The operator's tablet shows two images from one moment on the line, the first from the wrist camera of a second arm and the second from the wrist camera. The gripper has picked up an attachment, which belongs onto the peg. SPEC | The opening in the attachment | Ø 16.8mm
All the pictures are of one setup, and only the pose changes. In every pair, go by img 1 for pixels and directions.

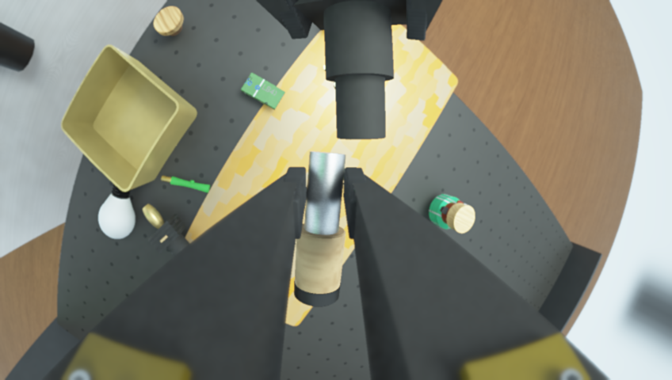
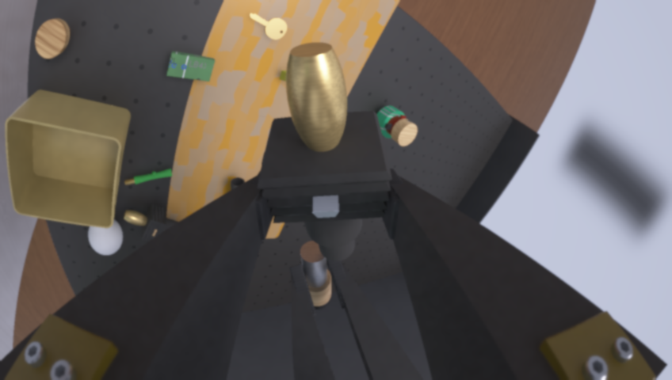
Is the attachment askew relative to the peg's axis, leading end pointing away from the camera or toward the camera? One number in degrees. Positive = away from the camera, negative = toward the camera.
6
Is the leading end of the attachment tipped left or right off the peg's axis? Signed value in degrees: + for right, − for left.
7
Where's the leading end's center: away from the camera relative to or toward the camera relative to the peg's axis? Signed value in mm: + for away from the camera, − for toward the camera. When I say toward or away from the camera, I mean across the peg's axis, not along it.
-3
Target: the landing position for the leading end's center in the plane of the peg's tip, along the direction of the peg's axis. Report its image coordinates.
[359, 156]
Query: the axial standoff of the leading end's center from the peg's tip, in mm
8

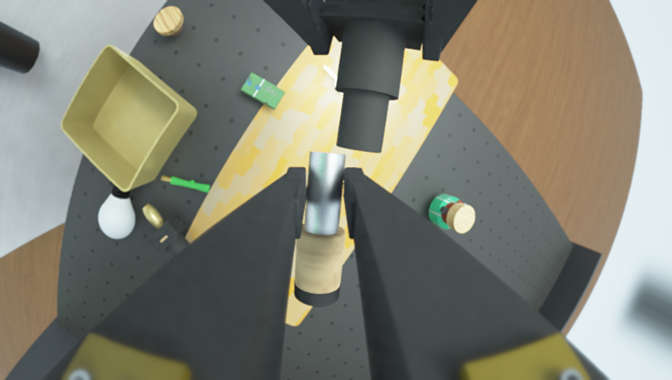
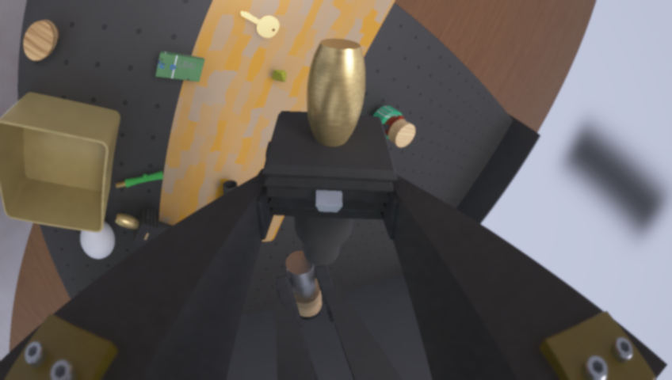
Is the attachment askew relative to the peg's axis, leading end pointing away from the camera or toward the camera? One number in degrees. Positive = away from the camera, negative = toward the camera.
4
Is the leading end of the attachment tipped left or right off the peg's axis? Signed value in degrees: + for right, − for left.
-3
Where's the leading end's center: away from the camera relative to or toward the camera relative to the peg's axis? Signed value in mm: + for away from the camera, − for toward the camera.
4
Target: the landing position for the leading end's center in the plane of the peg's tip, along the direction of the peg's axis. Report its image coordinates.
[358, 155]
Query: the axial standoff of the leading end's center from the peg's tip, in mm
3

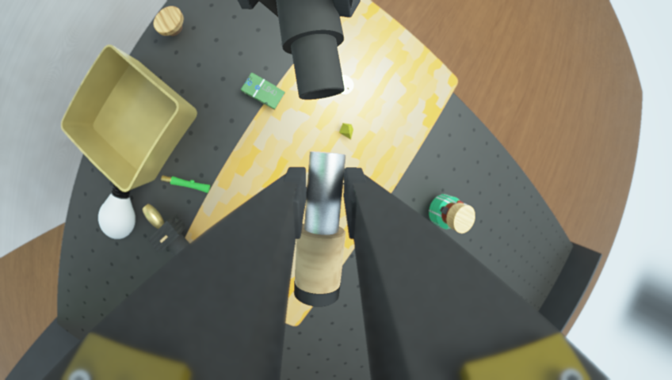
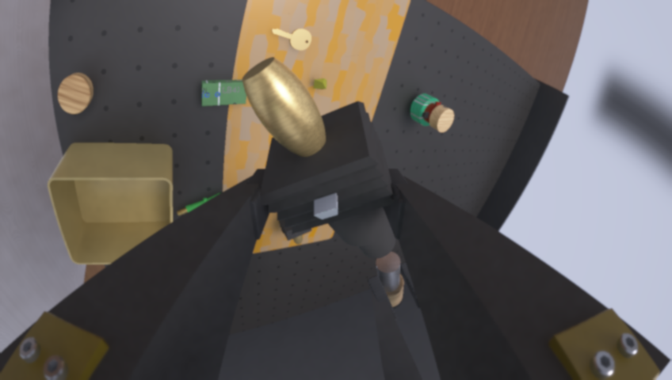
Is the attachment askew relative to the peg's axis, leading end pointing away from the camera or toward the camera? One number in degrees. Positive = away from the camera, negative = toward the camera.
-1
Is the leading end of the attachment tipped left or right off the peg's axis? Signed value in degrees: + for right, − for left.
15
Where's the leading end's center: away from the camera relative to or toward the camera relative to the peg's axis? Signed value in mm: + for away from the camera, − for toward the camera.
2
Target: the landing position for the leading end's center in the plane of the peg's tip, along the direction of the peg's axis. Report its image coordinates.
[316, 151]
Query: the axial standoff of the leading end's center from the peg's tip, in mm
25
